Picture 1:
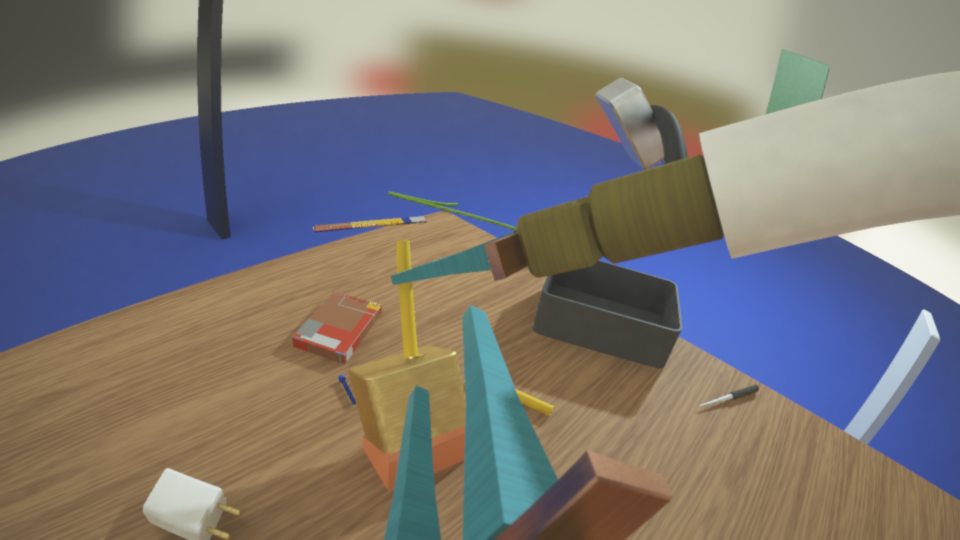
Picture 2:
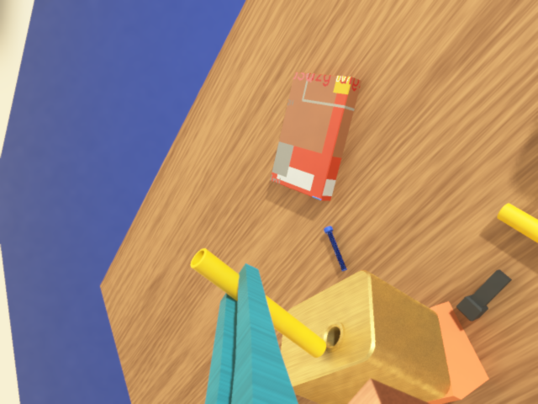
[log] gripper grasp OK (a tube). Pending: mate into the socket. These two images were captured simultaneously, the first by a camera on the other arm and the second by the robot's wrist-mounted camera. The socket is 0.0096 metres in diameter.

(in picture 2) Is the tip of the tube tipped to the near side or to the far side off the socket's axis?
Far side
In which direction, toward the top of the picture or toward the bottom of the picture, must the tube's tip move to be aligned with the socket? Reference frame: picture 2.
Up
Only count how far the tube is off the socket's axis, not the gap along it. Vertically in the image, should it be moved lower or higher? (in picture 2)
Higher
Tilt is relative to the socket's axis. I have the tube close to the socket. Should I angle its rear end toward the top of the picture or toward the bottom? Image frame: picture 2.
Bottom
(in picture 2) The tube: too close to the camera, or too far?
Too far
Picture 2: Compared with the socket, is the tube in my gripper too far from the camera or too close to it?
It's too far from the camera.
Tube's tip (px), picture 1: (411, 356)
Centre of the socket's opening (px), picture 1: (417, 356)
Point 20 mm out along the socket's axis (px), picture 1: (411, 327)
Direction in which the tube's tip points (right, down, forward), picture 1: [0.08, 0.99, -0.11]
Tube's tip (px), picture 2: (318, 348)
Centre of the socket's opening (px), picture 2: (331, 335)
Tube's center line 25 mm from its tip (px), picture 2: (283, 321)
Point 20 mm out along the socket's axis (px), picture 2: (299, 319)
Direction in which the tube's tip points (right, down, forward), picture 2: [0.67, 0.62, 0.41]
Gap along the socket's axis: 2.3 mm
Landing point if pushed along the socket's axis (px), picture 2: (321, 350)
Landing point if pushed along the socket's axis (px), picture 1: (411, 359)
